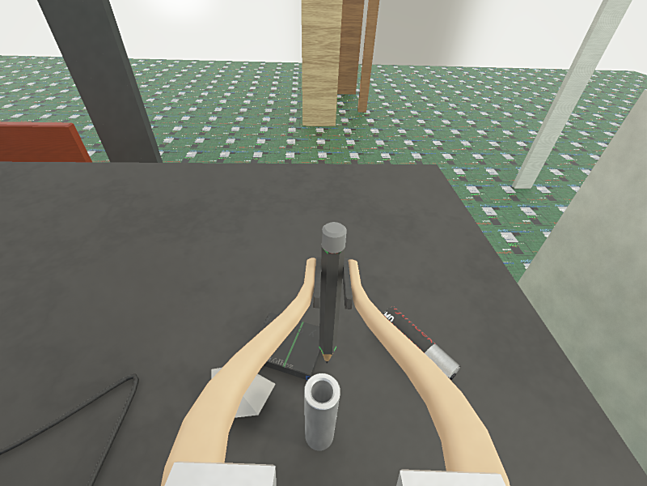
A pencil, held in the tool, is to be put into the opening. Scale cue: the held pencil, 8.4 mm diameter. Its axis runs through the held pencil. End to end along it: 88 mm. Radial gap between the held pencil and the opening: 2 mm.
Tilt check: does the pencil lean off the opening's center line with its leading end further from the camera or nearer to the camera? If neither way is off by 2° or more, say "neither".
neither
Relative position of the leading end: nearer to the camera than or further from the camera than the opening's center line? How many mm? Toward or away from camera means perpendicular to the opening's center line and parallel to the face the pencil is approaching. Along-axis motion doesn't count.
Further, 4.9 mm
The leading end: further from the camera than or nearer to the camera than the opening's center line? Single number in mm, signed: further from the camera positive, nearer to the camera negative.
4.9
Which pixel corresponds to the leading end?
(326, 362)
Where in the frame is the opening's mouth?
(322, 390)
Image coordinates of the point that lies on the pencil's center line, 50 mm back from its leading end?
(330, 299)
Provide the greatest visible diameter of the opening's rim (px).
23 px
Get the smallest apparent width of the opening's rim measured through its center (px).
22 px
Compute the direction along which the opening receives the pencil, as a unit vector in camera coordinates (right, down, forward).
[-0.03, 0.75, 0.66]
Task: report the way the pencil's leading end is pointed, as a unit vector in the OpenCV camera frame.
[-0.02, 0.77, 0.64]
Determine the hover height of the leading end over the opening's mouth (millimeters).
21.6 mm
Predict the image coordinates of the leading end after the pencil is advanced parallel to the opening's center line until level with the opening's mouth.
(325, 381)
